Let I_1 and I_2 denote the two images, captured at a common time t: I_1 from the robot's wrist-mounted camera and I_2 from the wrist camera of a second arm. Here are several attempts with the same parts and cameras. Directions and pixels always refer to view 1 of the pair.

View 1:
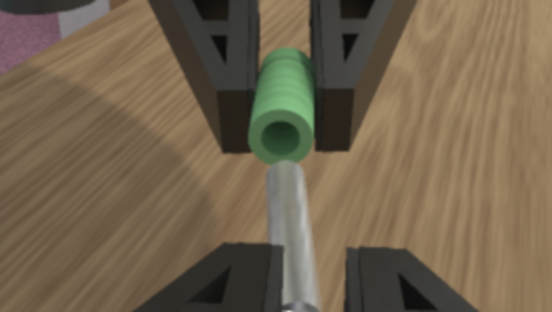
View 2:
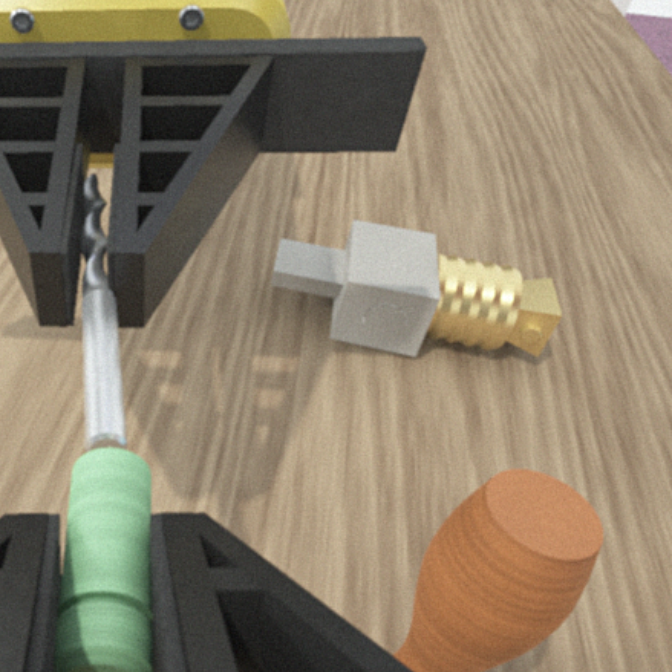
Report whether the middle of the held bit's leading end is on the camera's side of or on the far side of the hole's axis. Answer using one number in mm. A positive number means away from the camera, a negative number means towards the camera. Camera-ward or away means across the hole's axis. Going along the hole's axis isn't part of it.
2
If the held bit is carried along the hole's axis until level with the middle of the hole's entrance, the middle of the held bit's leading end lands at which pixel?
(286, 153)
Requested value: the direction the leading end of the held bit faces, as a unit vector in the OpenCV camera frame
[-0.08, -0.31, 0.95]

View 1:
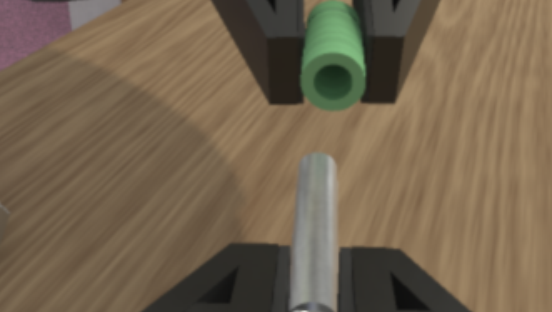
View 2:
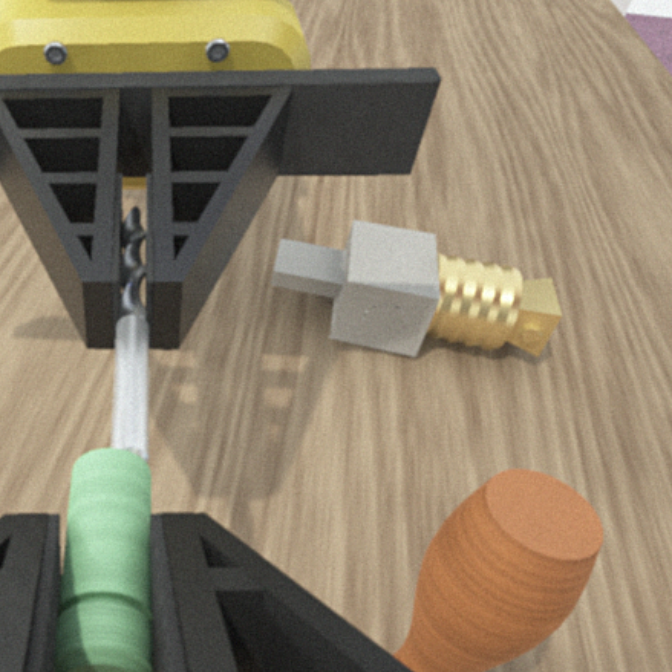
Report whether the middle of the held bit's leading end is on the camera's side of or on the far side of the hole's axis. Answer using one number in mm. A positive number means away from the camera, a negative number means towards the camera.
8
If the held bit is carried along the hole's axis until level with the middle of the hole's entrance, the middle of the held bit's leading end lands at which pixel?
(318, 134)
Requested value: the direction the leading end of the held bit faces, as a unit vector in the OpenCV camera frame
[0.02, -0.35, 0.94]
